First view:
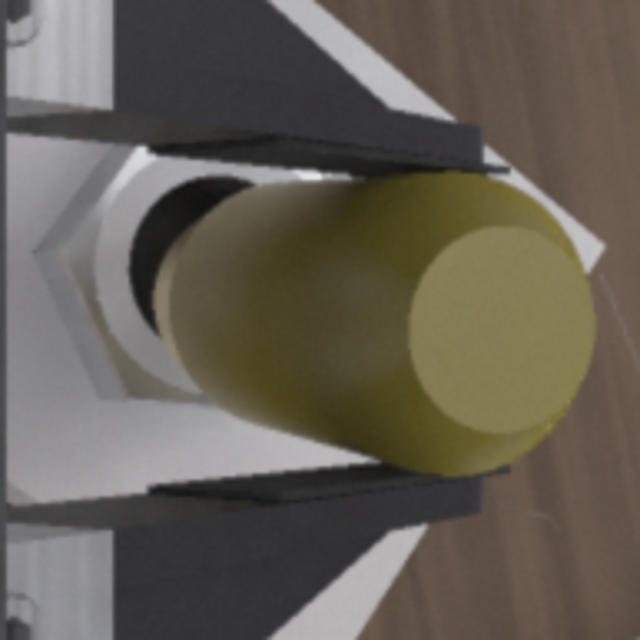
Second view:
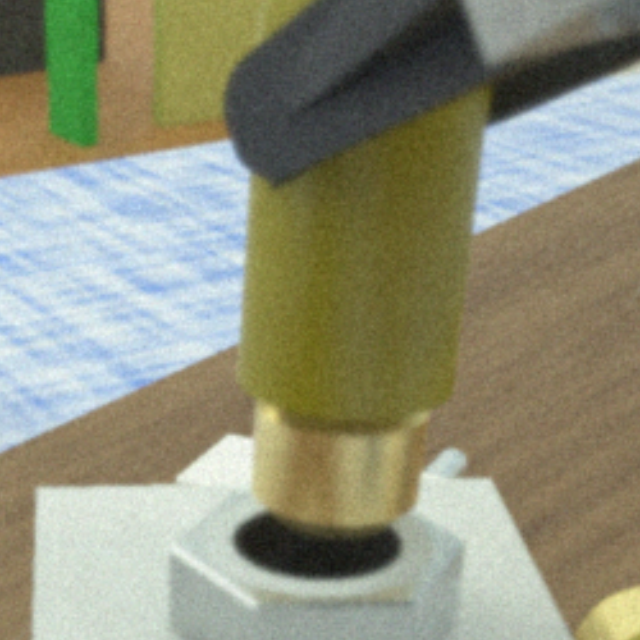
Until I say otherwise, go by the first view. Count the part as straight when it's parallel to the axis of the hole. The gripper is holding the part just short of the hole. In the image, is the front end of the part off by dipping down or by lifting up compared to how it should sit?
up
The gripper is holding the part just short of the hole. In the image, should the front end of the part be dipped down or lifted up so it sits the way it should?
down
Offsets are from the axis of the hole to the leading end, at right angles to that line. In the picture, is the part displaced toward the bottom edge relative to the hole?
Yes
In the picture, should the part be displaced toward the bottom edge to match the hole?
No
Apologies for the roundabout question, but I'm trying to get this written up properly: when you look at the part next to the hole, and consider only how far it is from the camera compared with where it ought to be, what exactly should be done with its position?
Move it closer to the camera
